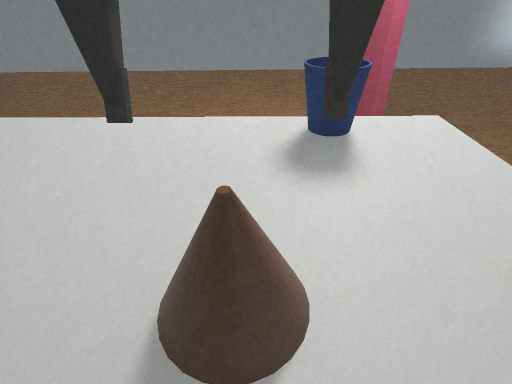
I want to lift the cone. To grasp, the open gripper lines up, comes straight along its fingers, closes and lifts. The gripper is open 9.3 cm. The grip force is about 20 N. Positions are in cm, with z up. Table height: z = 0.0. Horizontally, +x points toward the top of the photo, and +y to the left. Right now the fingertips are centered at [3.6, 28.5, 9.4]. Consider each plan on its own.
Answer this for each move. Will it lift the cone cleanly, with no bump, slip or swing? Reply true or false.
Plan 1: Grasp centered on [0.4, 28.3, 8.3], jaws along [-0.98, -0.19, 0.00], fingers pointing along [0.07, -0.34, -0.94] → false
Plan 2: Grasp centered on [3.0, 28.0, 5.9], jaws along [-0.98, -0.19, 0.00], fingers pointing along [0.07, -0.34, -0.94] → false
